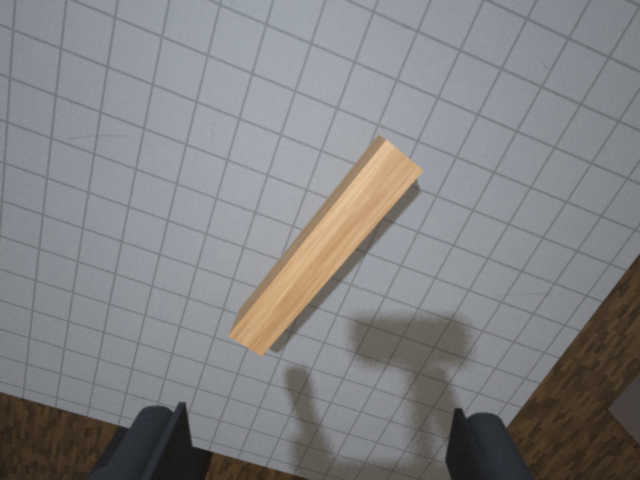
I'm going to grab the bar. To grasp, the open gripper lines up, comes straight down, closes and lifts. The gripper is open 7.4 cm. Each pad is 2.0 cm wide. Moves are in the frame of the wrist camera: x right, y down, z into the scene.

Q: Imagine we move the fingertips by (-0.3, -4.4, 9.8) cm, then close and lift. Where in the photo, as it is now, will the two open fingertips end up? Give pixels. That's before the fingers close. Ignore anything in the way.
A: (247, 257) and (380, 259)

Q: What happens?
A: It's held firmly, and lifts cleanly.
